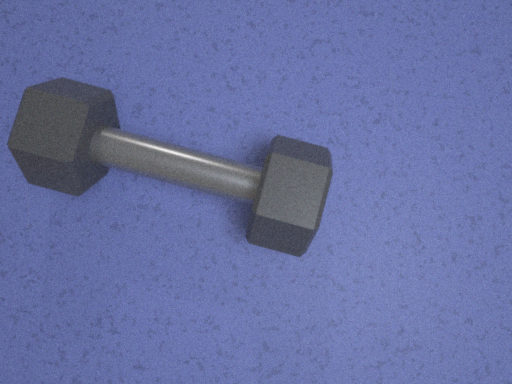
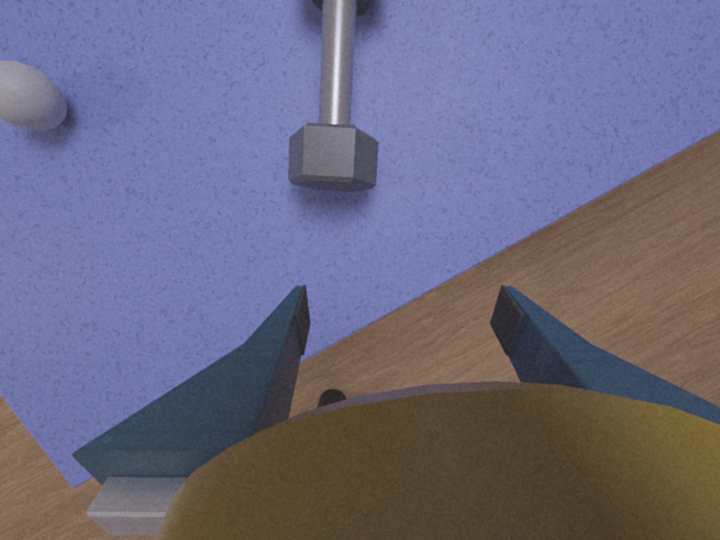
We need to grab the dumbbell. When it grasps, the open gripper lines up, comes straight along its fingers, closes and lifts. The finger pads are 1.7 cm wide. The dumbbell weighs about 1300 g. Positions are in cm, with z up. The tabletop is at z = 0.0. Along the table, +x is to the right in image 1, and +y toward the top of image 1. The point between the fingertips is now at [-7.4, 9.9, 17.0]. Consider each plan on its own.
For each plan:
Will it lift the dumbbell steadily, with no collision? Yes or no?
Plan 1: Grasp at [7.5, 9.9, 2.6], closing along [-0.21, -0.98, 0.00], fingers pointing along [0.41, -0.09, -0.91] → Yes
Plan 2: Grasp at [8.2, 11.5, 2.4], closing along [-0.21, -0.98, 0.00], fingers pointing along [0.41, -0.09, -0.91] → Yes
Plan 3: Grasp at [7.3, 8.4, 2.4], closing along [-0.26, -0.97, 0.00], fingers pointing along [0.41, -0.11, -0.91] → Yes
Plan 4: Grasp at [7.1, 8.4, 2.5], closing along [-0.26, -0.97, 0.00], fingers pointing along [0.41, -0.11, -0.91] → Yes
